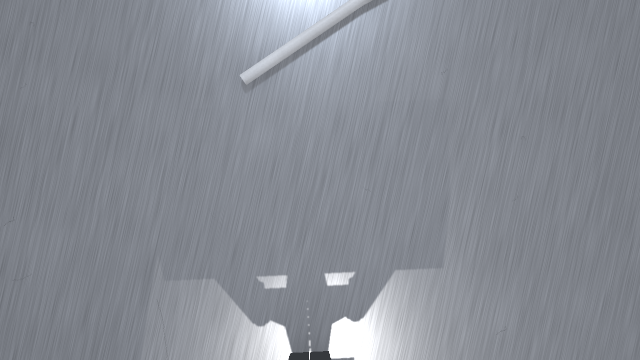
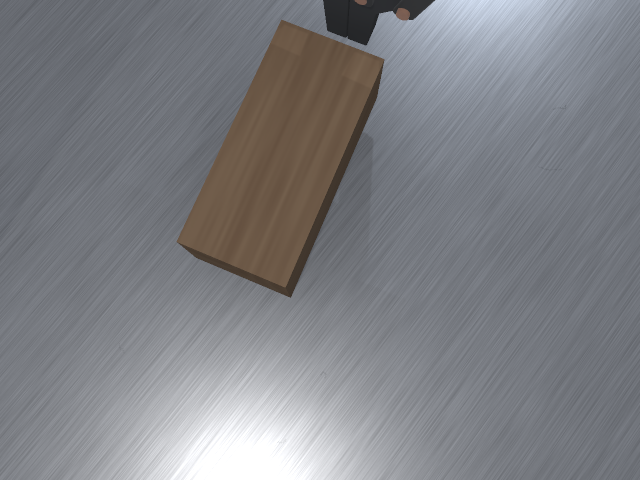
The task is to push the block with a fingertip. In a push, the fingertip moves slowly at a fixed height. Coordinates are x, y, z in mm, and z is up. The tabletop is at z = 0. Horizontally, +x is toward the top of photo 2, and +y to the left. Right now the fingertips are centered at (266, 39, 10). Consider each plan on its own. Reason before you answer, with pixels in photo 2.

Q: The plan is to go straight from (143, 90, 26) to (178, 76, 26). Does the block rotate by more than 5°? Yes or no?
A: Center of mass: (286, 162)
Path: (199, 345) to (246, 241)
The line of the push goes through the center of mass.
That leaves almost no lever to turn it.
Answer: No

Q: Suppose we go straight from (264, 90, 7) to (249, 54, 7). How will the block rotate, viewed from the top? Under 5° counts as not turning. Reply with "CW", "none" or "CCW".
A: Center of mass: (286, 162)
Path: (221, 37) to (312, 72)
Looking along the push, its line passes 40 mm left of the center of mass.
Pushing on the left turns it clockwise.
Answer: CW

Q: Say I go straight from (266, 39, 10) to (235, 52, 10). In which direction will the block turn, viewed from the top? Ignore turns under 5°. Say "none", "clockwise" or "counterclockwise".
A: Center of mass: (286, 162)
Path: (351, 27) to (317, 102)
The line of the push goes through the center of mass.
That leaves almost no lever to turn it.
Answer: none

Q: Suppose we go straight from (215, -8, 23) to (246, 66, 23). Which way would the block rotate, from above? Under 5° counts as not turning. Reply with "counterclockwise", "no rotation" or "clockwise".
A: Center of mass: (286, 162)
Path: (486, 140) to (279, 59)
Looking along the push, its line passes 33 mm right of the center of mass.
Pushing on the right turns it counterclockwise.
Answer: counterclockwise

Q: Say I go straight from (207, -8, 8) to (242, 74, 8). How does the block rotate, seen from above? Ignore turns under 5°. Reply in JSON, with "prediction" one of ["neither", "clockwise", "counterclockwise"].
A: Center of mass: (286, 162)
Path: (478, 174) to (261, 88)
Looking along the push, its line passes 26 mm right of the center of mass.
Pushing on the right turns it counterclockwise.
Answer: {"prediction": "counterclockwise"}

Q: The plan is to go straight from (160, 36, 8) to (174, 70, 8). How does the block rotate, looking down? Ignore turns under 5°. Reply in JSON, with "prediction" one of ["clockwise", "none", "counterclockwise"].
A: Center of mass: (286, 162)
Path: (362, 299) to (269, 260)
Looking along the push, its line passes 34 mm left of the center of mass.
Pushing on the left turns it clockwise.
Answer: {"prediction": "clockwise"}
